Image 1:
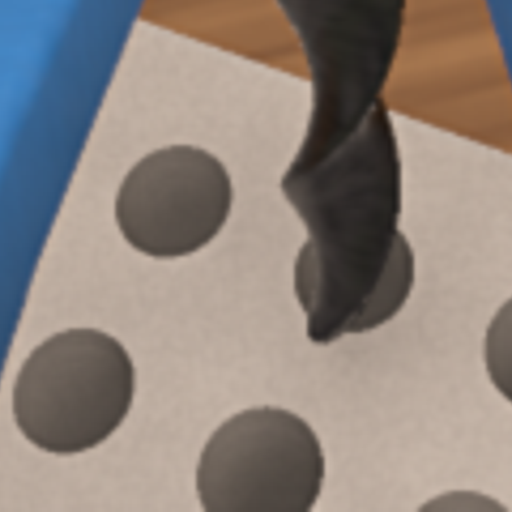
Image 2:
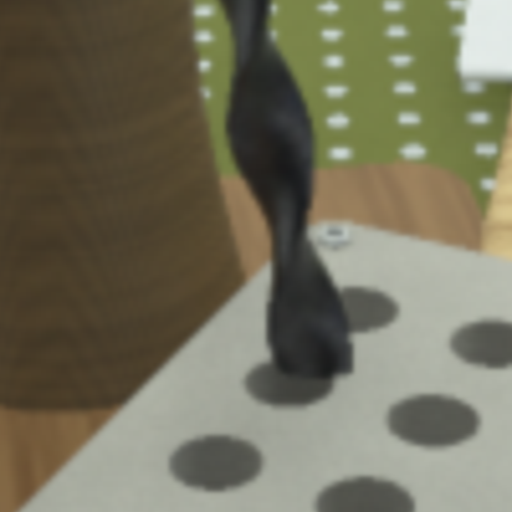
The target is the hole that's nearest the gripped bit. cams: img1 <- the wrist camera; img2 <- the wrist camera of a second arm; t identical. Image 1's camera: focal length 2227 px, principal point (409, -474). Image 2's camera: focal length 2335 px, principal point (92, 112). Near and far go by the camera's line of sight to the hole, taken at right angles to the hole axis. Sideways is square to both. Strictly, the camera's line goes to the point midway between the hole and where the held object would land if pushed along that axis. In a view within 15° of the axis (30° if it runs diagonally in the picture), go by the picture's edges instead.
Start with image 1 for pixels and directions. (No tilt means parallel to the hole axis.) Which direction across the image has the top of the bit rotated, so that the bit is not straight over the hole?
Right
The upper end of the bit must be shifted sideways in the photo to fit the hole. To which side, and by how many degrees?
Left, 11°
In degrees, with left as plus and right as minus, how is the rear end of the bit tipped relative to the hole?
-11°
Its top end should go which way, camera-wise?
Toward the camera.
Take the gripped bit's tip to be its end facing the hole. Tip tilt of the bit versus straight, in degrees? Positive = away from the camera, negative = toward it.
-6°
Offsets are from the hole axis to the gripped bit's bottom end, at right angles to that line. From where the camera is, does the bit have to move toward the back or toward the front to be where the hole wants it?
back
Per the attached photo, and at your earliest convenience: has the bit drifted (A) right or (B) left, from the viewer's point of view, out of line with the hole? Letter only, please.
B
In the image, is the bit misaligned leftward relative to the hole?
Yes
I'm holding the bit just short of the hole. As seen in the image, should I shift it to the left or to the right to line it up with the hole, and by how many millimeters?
To the right, 1.8 mm
